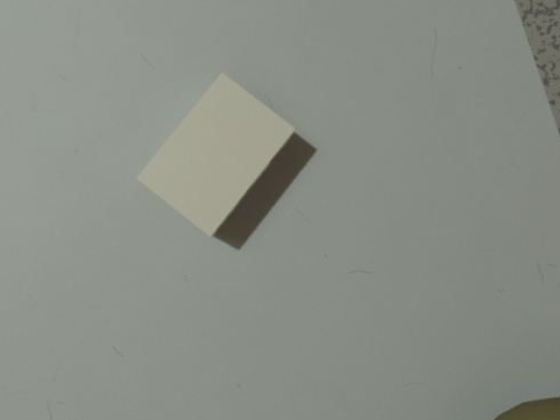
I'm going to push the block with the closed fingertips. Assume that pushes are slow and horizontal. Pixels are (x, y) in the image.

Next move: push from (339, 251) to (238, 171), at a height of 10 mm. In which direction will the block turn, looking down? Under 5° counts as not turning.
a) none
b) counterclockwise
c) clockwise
a
